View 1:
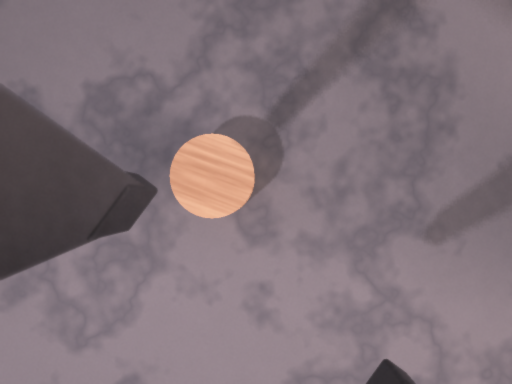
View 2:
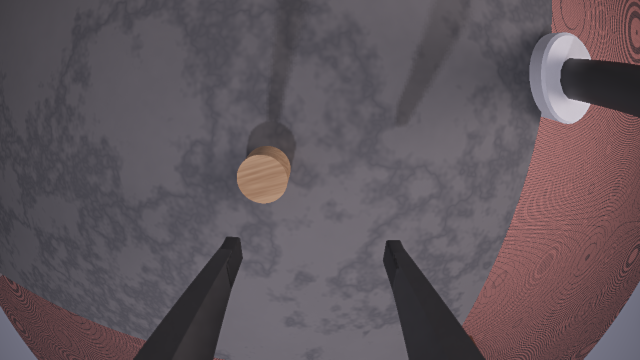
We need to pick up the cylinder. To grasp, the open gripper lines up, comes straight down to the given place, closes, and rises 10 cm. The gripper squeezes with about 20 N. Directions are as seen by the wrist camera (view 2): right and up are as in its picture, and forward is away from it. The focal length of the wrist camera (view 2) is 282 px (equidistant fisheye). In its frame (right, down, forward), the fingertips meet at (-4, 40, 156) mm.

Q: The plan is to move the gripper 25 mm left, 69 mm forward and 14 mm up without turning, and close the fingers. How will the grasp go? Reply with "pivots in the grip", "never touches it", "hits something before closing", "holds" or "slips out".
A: never touches it
